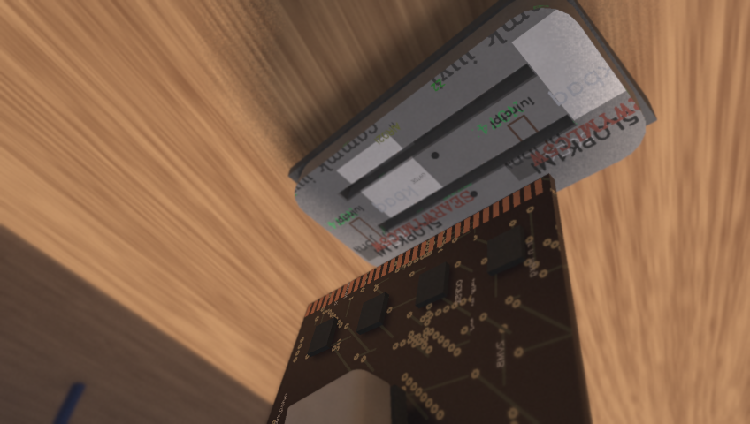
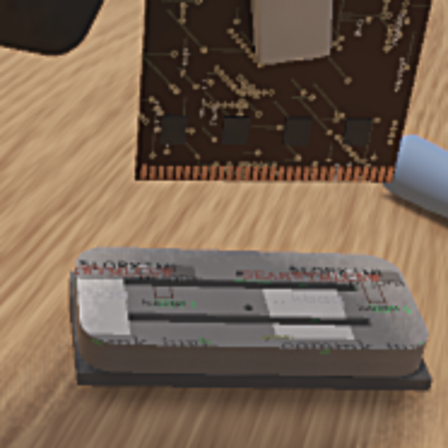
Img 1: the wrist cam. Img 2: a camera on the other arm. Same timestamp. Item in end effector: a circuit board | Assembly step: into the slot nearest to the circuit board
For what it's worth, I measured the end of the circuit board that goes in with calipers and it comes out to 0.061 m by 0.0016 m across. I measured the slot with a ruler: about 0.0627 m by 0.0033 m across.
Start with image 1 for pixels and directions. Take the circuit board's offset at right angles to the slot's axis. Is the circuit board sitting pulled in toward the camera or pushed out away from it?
Pulled in toward the camera, 2.3 mm.
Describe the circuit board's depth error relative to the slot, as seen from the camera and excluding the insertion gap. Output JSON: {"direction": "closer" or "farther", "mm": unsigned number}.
{"direction": "closer", "mm": 2.3}
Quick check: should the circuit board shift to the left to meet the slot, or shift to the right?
It should shift to the left.
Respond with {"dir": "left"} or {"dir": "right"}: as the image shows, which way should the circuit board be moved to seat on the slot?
{"dir": "left"}
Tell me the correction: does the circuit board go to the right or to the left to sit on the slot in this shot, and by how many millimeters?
To the left, 1.7 millimeters
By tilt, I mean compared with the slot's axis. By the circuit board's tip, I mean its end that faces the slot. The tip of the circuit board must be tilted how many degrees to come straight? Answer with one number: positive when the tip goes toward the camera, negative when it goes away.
+2°
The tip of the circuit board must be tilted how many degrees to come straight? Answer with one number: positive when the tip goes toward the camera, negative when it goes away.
+2°
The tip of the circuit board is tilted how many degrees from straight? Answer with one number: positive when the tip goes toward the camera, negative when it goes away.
-2°
